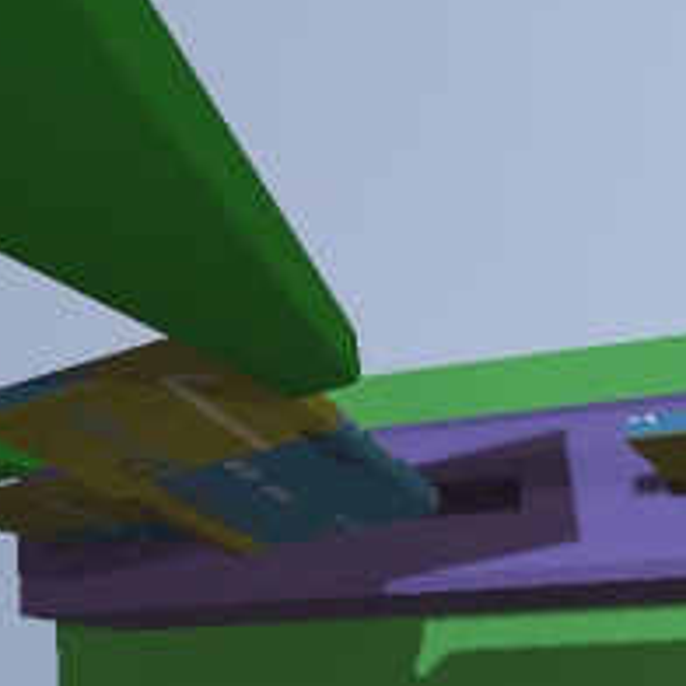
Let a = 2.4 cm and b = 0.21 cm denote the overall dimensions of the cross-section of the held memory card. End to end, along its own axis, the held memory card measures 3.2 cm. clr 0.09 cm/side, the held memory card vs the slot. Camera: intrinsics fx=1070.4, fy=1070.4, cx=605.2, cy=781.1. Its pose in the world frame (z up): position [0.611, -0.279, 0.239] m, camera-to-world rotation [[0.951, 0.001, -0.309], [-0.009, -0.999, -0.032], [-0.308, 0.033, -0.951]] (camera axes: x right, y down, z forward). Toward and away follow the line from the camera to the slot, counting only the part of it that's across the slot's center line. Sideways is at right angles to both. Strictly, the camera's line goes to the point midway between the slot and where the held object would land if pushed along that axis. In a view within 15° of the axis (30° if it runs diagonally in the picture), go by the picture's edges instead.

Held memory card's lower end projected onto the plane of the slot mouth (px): (421, 556)
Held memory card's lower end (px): (333, 525)
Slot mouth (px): (417, 500)
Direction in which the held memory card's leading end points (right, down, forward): [0.32, 0.13, 0.94]
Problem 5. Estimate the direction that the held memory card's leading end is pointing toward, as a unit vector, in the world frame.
[0.01, -0.16, -0.99]
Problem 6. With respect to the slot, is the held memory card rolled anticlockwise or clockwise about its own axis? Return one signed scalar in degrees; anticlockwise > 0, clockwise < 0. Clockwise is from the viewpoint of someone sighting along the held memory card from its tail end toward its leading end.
+7
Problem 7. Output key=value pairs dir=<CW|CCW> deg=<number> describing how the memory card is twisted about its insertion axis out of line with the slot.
dir=CCW deg=7
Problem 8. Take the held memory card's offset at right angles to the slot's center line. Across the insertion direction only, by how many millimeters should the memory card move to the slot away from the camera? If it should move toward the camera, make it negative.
+3.0 mm
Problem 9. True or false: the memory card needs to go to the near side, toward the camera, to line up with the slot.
False
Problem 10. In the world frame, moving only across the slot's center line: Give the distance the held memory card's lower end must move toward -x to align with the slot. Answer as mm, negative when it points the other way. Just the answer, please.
+0.5
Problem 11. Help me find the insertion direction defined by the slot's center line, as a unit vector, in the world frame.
[0.00, 0.00, -1.00]
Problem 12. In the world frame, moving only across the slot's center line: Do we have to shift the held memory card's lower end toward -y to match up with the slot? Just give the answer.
No
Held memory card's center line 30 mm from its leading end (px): (110, 384)
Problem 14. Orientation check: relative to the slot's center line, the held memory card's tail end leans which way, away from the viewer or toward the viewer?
Away
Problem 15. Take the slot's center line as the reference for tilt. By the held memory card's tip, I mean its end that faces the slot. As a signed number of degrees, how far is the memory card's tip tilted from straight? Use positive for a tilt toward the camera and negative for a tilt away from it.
+4°
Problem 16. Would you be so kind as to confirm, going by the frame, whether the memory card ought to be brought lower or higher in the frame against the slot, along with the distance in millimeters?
Higher, 5.9 mm
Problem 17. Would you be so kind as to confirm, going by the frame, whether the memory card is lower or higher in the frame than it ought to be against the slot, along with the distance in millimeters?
Lower, 5.9 mm
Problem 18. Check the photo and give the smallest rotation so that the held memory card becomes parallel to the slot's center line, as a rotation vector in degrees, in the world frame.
[9, 1, 0]
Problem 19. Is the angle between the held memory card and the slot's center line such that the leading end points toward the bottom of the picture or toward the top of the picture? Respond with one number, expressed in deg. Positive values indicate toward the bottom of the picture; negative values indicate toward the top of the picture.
+8
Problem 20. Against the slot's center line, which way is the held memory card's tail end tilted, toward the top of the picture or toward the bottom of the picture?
Up
